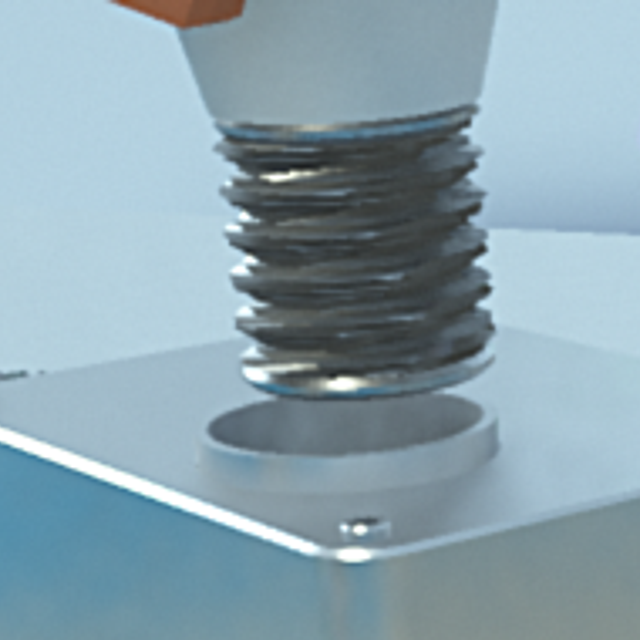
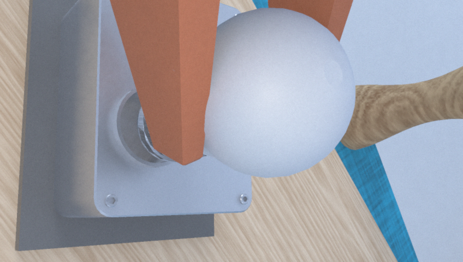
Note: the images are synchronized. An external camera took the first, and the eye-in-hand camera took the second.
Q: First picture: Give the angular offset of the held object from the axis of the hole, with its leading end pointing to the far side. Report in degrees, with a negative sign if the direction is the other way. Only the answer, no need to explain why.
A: 1.1
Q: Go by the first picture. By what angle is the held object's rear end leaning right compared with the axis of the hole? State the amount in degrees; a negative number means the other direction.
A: -0.8
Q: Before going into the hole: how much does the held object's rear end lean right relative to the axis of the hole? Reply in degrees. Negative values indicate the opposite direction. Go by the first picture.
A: -0.8
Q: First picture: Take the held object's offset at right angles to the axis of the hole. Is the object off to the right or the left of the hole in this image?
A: The right
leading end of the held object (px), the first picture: [370, 370]
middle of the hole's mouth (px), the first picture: [346, 420]
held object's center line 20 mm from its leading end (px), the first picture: [351, 165]
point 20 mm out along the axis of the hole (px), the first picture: [329, 216]
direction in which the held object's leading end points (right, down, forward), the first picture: [0.05, 0.92, 0.38]
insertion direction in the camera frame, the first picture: [0.03, 0.93, 0.36]
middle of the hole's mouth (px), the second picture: [156, 125]
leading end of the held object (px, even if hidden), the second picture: [168, 126]
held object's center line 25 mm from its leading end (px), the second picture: [207, 114]
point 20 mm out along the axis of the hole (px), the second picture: [185, 114]
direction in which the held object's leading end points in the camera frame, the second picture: [-0.60, 0.15, 0.79]
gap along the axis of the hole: 0.5 cm
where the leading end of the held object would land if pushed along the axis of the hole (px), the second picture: [162, 128]
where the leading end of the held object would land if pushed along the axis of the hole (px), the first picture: [373, 417]
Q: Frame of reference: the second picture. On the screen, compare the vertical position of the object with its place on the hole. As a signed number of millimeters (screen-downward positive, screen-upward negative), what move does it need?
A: -2 mm
